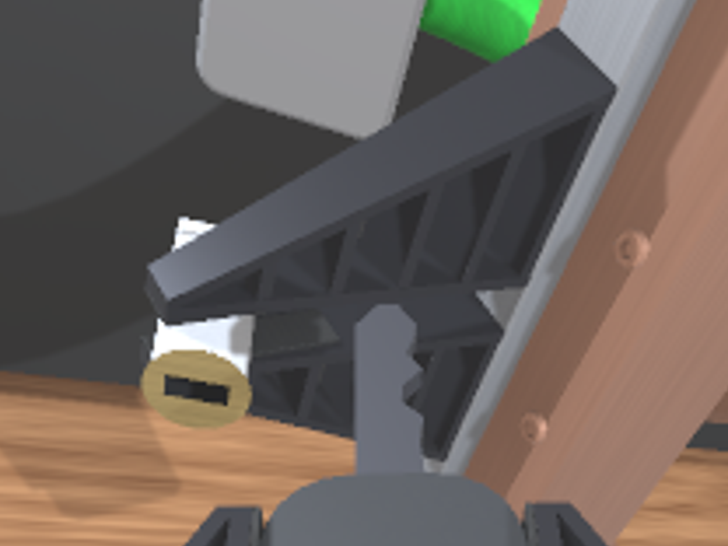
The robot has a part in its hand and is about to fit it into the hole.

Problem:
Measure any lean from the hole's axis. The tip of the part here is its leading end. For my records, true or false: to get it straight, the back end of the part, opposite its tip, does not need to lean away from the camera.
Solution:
True
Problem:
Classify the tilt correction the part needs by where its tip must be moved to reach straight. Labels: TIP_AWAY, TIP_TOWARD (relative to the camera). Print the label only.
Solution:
TIP_AWAY
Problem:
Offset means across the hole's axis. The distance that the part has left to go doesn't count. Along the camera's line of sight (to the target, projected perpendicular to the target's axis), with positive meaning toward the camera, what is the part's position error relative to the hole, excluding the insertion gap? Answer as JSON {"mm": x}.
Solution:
{"mm": 15.6}
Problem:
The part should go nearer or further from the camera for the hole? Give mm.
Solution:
Further, 15.6 mm.
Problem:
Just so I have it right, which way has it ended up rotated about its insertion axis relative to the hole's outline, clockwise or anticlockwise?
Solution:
Anticlockwise
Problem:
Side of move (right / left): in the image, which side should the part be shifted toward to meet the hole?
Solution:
Left
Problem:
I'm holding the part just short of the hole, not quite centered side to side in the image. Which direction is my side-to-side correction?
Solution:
Leftward.
